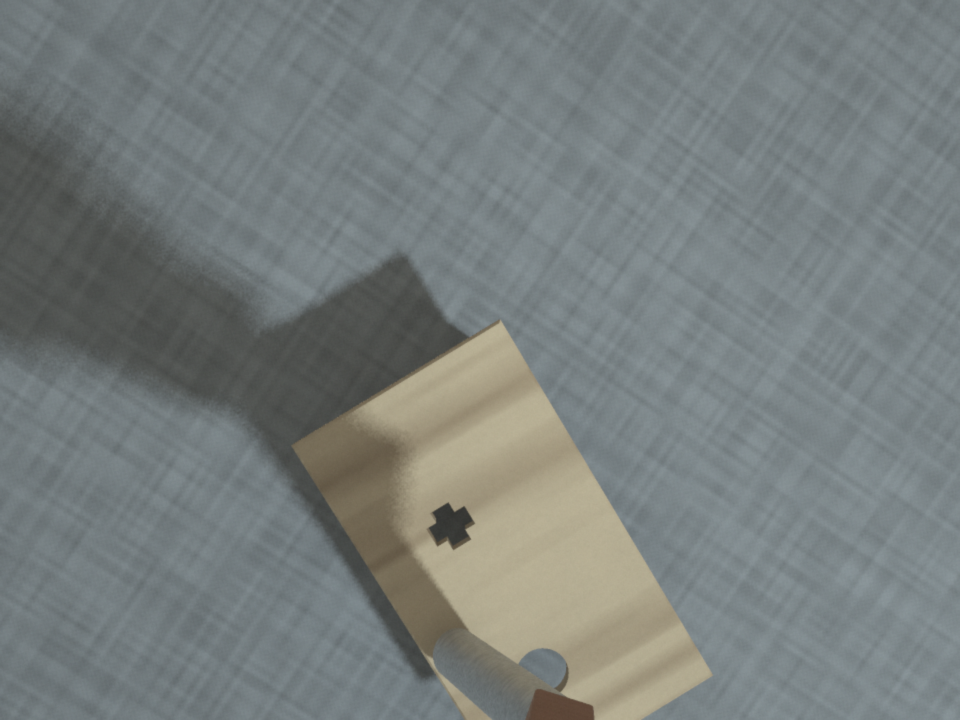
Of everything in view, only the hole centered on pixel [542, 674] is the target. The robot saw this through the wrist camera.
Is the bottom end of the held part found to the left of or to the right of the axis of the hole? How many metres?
Left, 0.012 m
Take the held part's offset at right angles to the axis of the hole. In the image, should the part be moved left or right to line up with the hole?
Right
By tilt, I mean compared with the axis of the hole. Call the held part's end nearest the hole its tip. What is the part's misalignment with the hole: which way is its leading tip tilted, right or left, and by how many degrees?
Left, 21.5 degrees
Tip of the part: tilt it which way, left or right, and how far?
21.5° to the right
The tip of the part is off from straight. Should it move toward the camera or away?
toward
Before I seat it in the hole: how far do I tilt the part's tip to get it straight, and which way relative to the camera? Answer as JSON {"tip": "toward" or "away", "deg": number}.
{"tip": "toward", "deg": 5.1}
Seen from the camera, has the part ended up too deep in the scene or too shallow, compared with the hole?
Too shallow
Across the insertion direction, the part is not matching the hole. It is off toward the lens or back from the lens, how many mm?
Toward the lens, 6 mm.
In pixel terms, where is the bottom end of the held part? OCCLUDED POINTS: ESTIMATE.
[453, 651]
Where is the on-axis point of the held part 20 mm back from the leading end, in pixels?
[513, 697]
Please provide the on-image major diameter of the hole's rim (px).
53 px
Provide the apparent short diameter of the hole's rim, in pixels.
51 px
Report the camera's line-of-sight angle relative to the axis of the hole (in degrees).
27.9°
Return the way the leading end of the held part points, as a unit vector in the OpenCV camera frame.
[-0.39, 0.09, 0.92]
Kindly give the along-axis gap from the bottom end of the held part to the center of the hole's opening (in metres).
0.001 m
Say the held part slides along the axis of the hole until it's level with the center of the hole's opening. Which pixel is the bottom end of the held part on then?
[453, 647]
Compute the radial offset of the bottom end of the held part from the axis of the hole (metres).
0.014 m
